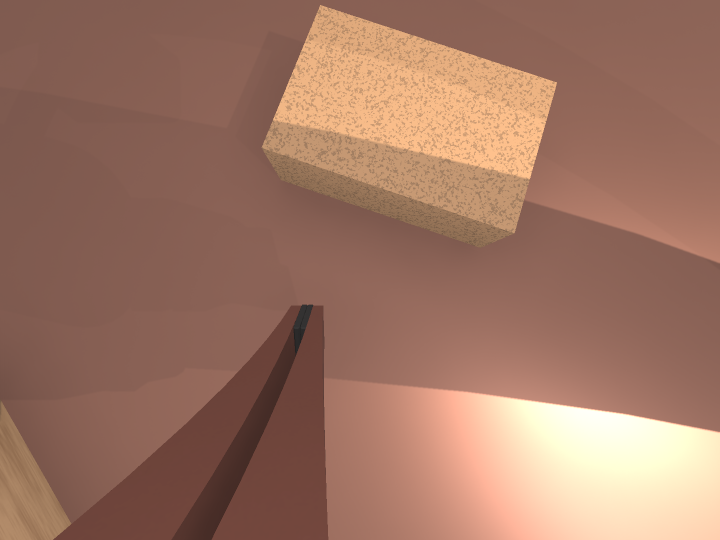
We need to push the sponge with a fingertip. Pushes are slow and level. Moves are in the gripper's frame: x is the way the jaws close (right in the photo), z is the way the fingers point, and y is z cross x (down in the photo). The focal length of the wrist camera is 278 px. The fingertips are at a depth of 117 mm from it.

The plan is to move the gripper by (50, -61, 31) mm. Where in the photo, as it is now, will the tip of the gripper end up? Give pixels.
(425, 170)

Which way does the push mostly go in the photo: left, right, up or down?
up

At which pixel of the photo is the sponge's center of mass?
(406, 135)

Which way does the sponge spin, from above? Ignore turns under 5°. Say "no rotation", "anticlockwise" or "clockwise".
anticlockwise
